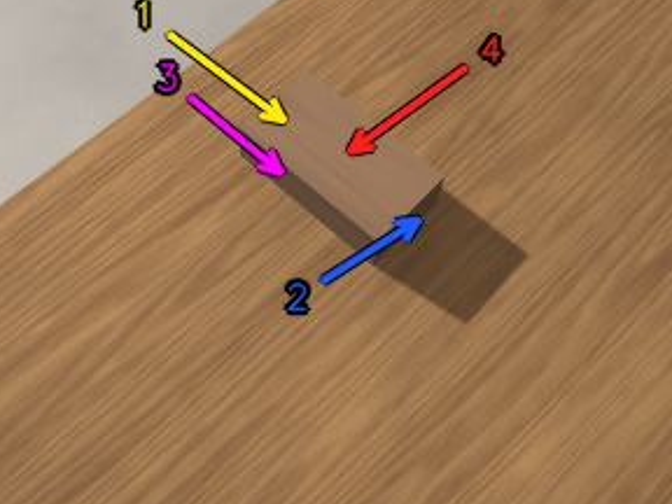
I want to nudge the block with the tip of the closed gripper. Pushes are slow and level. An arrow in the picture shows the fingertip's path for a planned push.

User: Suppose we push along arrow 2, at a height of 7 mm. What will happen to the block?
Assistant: It slides, and turns counterclockwise by about 35° (seen from above).
